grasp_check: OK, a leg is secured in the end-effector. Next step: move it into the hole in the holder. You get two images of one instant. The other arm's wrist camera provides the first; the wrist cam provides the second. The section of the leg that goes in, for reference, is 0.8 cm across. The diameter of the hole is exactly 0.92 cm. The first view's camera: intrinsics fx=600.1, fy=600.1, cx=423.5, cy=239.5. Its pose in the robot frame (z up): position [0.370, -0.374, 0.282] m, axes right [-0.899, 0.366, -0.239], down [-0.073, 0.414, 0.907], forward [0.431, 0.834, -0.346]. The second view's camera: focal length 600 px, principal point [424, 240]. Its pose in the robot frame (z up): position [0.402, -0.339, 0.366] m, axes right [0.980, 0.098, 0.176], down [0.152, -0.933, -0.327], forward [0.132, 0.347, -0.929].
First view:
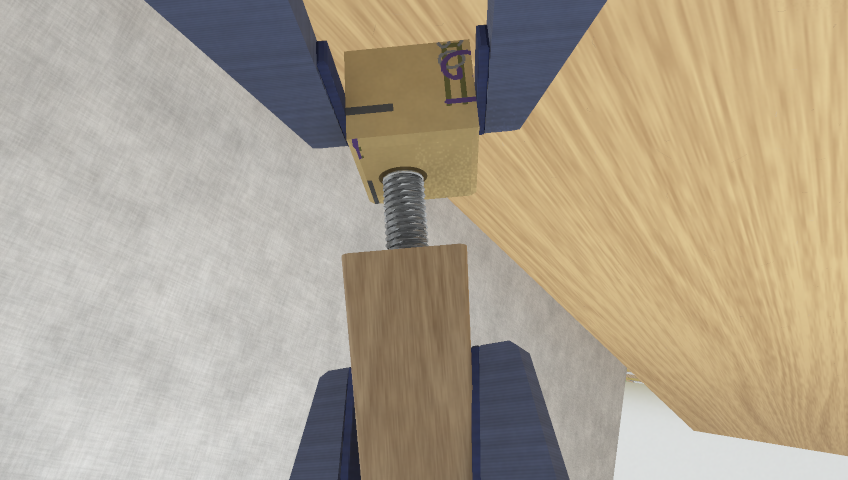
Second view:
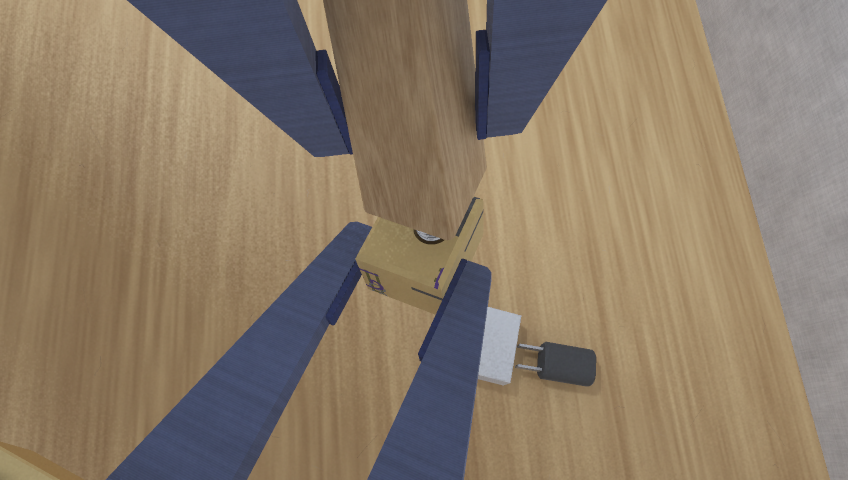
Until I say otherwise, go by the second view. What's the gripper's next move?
It's lined up and straight, so guide it straight in.
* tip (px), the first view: [403, 178]
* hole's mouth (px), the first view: [403, 177]
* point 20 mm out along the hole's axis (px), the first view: [409, 279]
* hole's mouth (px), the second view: [432, 227]
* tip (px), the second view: [432, 227]
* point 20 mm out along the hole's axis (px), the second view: [424, 180]
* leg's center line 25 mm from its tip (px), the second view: [422, 166]
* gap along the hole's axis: 0.0001 m
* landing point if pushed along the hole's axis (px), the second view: [432, 227]
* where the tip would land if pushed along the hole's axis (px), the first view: [403, 177]

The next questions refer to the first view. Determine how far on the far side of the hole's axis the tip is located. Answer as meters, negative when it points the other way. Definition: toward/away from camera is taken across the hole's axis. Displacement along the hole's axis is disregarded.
0.0000
